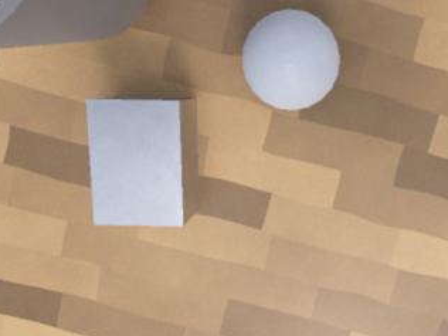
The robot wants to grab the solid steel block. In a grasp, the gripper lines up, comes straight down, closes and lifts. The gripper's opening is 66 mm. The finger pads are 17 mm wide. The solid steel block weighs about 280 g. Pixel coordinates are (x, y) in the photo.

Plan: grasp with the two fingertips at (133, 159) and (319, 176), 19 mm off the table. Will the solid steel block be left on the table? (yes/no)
yes
